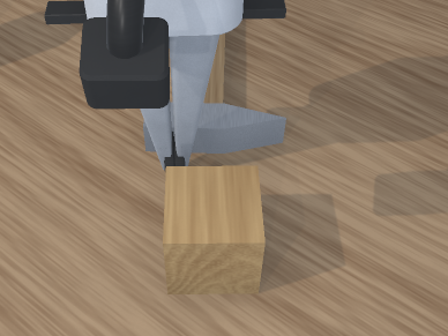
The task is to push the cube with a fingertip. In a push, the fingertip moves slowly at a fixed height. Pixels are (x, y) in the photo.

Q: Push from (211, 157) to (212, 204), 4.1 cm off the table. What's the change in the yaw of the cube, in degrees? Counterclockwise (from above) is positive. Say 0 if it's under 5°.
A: 0

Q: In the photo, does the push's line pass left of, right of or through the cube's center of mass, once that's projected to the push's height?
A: Through it

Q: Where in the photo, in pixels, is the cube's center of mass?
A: (212, 230)

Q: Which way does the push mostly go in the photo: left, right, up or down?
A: down
